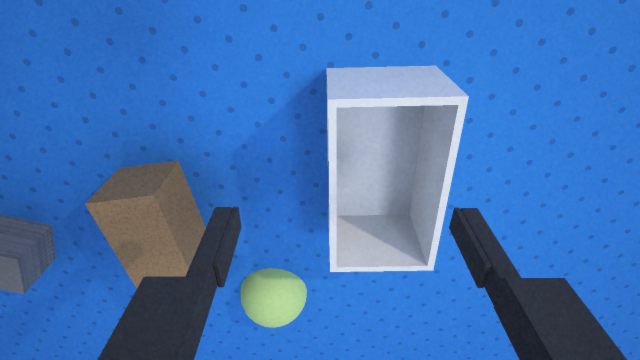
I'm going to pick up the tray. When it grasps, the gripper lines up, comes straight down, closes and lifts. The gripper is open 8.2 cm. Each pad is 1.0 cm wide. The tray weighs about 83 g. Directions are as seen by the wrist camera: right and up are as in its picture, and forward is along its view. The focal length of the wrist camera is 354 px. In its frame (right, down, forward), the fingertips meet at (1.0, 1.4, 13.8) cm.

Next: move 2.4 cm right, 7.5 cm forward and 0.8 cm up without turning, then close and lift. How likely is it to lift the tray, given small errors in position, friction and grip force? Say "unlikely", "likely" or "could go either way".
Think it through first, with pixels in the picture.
Open fingertips: (307, 190) and (444, 191)
Their height above the table: 3.7 cm
Way in: clear.
The fingers overlap it by 1.9 cm from their tips.
Width at the pads: 6.4 cm
Once gripped, the pads press on it head-on.
Weight: about 83 g
Center of mass: (380, 167), 1.0 cm horizontally from the middle of where it's gripped
The pads can hold that.
Answer: likely

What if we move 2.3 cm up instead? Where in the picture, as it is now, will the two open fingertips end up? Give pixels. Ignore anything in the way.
(240, 157) and (451, 158)

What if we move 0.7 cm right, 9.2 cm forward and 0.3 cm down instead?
(282, 207) and (409, 207)

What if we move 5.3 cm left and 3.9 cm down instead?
(104, 316) and (315, 316)

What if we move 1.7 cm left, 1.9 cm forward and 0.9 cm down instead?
(210, 233) and (395, 233)

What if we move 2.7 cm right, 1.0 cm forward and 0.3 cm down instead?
(311, 220) and (507, 221)

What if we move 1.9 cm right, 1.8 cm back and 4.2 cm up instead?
(285, 98) and (528, 99)

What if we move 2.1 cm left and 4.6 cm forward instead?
(219, 207) and (378, 208)

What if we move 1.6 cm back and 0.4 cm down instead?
(229, 232) and (468, 233)
